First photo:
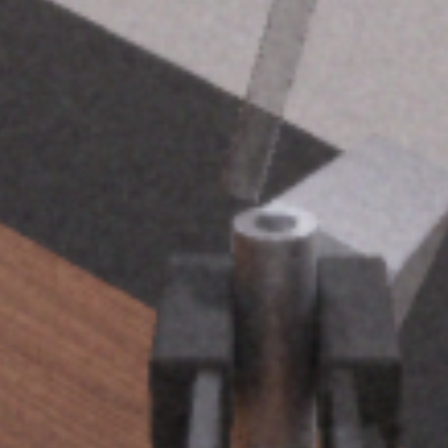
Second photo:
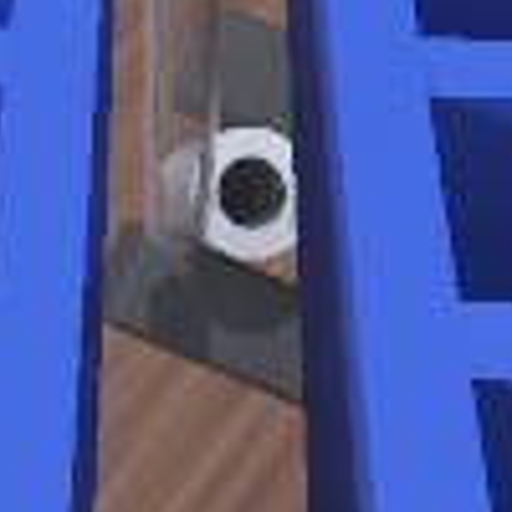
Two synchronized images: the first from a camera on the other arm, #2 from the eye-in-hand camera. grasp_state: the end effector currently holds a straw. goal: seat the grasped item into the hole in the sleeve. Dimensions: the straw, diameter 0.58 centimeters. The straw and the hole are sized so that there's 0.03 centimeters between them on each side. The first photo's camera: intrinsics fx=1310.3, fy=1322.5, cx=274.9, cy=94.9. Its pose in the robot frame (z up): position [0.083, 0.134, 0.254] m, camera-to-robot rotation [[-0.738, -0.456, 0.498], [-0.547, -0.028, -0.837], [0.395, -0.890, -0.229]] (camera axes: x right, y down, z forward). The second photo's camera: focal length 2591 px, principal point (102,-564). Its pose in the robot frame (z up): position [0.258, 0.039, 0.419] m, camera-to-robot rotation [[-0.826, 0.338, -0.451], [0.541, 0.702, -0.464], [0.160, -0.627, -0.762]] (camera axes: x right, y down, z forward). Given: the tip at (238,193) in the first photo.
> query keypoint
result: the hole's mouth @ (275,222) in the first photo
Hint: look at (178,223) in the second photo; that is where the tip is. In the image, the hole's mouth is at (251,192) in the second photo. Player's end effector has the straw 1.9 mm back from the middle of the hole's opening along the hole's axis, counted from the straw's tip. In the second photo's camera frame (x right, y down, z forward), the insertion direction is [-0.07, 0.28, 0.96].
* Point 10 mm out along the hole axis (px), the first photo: (275,152)
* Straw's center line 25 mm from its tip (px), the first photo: (289,19)
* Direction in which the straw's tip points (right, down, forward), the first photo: [-0.28, 0.95, 0.10]
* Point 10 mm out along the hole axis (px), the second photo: (265,192)
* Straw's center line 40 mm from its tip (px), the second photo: (184,46)
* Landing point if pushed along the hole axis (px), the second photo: (176,223)
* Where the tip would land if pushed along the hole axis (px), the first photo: (238,206)
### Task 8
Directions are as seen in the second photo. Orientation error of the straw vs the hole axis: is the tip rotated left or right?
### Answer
Right
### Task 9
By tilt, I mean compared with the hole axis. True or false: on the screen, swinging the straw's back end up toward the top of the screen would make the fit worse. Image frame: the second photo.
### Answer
True
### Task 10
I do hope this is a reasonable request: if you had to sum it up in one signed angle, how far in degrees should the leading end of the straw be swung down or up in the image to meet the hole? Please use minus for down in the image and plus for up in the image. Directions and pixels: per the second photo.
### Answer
+20°
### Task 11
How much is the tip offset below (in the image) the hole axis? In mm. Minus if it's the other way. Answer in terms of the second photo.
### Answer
3
